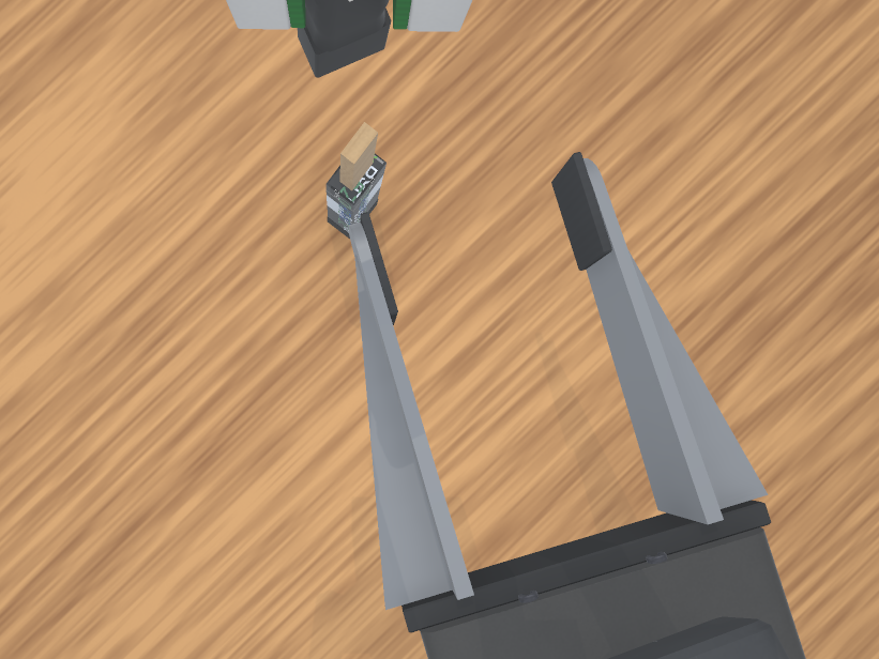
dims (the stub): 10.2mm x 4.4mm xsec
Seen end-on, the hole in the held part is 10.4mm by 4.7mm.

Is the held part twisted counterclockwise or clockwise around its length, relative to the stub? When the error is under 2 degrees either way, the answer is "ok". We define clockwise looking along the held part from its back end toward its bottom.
clockwise
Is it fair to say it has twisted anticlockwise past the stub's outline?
No
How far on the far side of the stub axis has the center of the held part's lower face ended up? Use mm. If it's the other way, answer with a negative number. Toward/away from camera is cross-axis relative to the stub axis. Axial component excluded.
2
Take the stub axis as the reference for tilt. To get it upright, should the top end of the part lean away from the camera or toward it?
away
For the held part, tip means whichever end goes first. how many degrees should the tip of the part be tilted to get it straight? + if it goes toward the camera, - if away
+3°
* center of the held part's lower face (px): (341, 42)
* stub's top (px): (359, 143)
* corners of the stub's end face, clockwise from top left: (364, 121), (378, 132), (354, 164), (340, 153)
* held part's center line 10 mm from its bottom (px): (343, 16)
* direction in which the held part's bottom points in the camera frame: [-0.08, -0.08, 0.99]
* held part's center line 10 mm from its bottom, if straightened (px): (342, 13)
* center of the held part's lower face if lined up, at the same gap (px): (367, 57)
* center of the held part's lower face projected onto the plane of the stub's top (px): (340, 132)
